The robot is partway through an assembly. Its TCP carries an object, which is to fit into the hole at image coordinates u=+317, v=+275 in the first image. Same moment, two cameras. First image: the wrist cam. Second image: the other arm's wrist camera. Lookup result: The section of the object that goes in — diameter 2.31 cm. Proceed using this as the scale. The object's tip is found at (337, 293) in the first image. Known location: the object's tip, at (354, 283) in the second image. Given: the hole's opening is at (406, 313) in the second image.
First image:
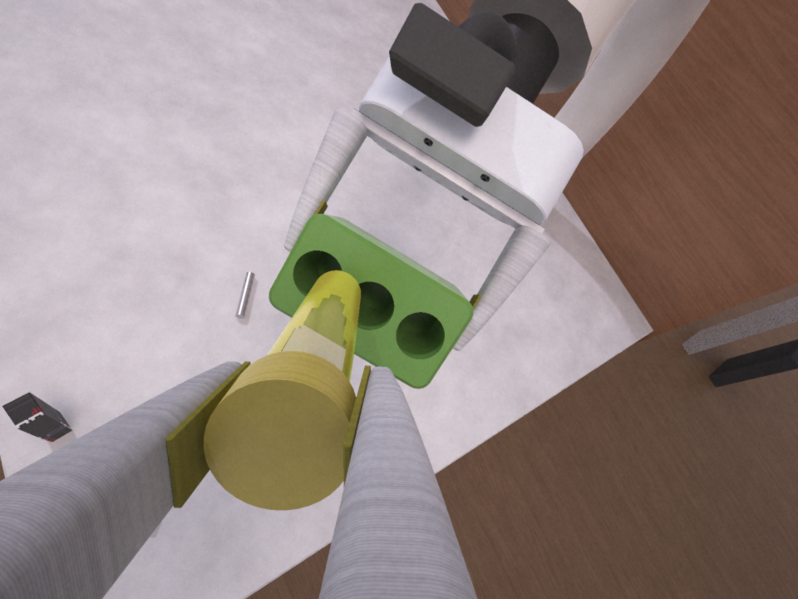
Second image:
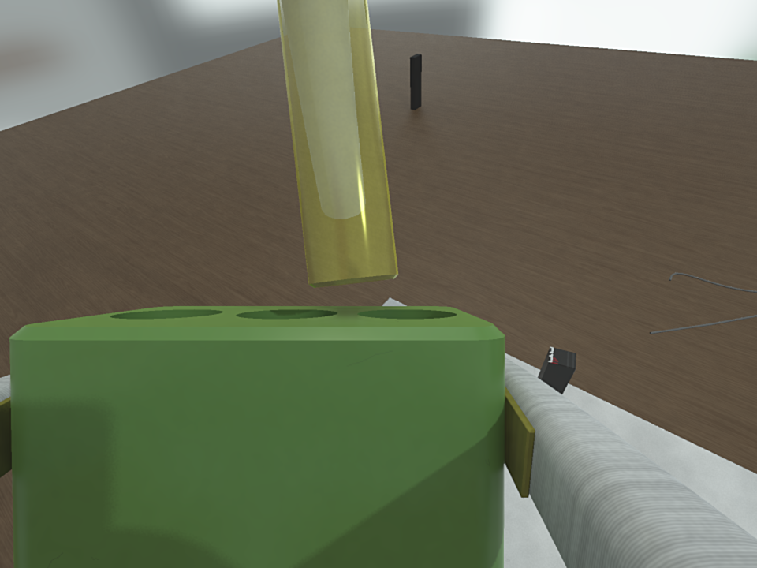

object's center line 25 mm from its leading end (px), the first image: (332, 307)
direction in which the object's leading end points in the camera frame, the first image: [-0.06, -0.25, 0.97]
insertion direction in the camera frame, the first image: [0.02, -0.17, 0.98]
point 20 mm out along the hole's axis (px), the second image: (406, 235)
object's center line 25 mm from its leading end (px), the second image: (343, 186)
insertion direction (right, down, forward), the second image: [0.00, 1.00, 0.02]
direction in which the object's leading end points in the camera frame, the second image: [0.11, 0.99, 0.00]
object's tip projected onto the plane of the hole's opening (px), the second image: (354, 313)
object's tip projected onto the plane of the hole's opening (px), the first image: (339, 291)
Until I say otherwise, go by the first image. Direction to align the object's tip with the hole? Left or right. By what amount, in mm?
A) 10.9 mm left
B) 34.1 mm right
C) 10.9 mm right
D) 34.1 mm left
A
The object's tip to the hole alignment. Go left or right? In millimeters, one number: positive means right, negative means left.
-10.9
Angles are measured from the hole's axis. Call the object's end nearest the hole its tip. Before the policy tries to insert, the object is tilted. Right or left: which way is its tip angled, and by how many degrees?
Left, 5 degrees
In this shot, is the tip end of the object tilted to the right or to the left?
It's tilted to the left.
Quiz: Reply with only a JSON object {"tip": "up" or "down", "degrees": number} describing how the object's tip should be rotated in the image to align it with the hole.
{"tip": "down", "degrees": 4}
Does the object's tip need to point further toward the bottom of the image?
Yes
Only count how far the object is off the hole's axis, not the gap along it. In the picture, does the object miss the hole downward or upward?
It misses downward in the picture.
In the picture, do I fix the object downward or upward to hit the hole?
Fix it upward in the picture.
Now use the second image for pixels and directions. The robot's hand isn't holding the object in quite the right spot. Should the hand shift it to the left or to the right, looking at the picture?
It should shift it to the right.
